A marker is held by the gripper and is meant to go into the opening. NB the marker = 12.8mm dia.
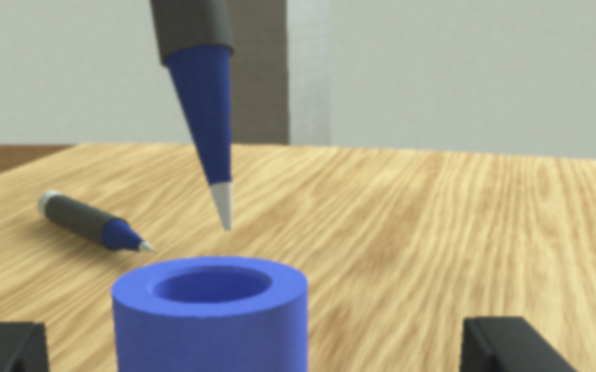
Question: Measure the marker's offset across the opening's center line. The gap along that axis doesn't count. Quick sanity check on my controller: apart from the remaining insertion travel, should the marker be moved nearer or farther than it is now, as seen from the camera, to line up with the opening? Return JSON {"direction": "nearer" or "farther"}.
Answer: {"direction": "farther"}

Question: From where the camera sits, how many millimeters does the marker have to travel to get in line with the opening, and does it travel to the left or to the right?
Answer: 3.5 mm, to the left

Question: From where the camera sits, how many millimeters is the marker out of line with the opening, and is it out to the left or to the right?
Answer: 3.5 mm, to the right

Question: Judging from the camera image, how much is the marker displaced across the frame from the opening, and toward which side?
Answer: 3.5 mm toward the right

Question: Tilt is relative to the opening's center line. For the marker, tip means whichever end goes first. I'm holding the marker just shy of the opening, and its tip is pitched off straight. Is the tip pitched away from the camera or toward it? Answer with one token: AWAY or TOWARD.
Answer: TOWARD

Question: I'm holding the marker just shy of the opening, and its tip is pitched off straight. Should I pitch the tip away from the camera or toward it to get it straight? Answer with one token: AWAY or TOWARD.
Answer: AWAY

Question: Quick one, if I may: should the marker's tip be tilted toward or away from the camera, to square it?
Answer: Away

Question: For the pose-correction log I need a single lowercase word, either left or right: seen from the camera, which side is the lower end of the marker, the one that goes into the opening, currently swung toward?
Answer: right
